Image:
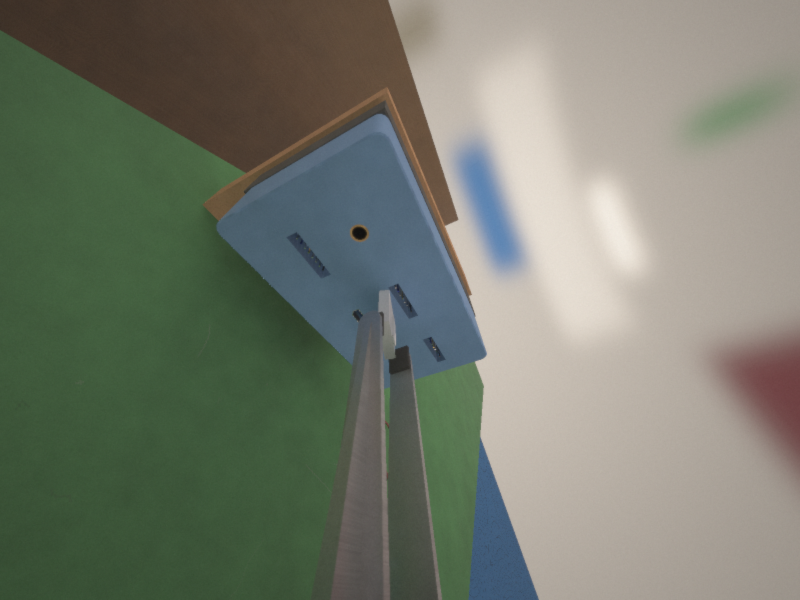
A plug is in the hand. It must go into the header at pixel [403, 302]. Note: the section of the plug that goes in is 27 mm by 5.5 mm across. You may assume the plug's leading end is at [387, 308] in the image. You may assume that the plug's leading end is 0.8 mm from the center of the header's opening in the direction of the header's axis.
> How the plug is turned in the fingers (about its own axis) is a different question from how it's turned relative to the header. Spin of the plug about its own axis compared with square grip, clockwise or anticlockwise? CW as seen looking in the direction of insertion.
clockwise

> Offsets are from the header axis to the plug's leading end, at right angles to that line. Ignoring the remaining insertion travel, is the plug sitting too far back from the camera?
Yes.

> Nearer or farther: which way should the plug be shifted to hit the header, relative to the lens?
Nearer

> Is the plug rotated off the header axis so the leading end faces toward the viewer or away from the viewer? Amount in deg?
away, 2°

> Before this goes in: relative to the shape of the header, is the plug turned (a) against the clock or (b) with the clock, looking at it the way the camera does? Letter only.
b

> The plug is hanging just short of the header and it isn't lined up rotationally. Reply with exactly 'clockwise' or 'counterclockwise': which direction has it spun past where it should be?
clockwise
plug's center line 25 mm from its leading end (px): [386, 339]
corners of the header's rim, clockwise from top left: [388, 287], [398, 283], [418, 315], [408, 318]
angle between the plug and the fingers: 2°
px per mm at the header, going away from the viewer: 1.3
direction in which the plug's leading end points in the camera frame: [-0.02, -0.64, 0.77]
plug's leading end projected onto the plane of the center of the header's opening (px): [387, 307]
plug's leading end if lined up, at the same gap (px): [403, 303]
